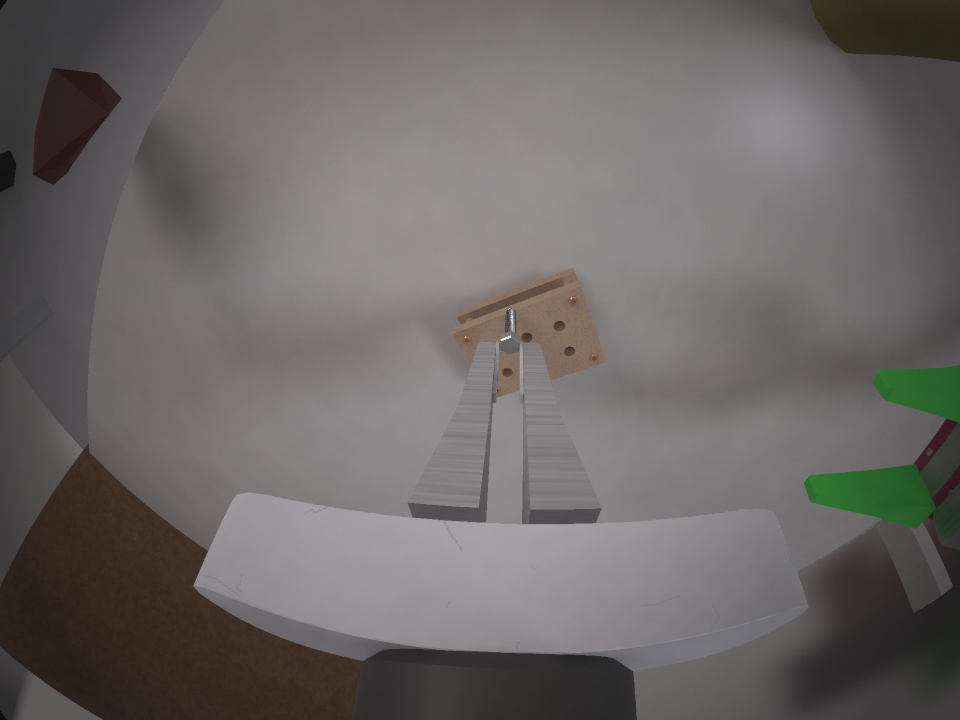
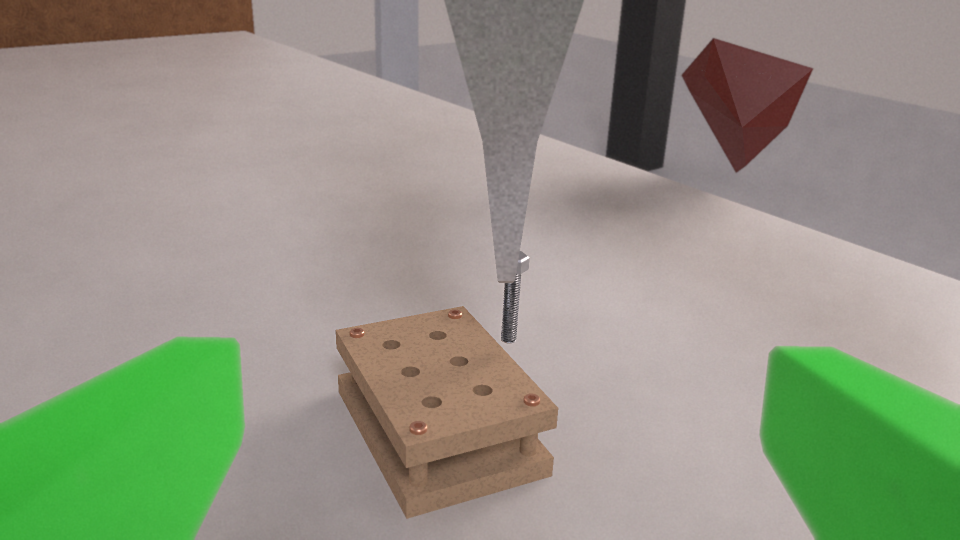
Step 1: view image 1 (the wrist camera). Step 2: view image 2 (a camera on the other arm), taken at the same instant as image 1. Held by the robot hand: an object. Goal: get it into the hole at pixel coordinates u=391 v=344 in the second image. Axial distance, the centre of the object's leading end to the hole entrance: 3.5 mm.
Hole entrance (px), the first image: [507, 372]
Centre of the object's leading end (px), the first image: [511, 312]
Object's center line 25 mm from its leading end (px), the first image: [509, 341]
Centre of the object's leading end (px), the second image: [508, 339]
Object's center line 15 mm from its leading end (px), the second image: [511, 296]
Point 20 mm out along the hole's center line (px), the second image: [390, 287]
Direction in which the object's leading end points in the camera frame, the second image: [-0.05, 0.91, 0.41]
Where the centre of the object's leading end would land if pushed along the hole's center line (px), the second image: [507, 349]
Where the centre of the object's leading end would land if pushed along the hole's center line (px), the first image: [511, 309]
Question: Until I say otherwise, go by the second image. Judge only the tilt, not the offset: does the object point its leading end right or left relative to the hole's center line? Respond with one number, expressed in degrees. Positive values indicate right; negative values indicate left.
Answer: -1
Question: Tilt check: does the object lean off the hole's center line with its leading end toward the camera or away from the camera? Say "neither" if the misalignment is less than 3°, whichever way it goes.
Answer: neither
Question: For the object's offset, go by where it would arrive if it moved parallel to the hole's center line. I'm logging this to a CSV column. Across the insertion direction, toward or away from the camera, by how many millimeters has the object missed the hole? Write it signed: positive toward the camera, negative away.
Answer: 1.7
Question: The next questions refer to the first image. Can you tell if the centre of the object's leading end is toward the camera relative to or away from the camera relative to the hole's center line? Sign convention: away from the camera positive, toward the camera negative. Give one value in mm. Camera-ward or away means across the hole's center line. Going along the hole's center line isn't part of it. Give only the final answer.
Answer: -36.6
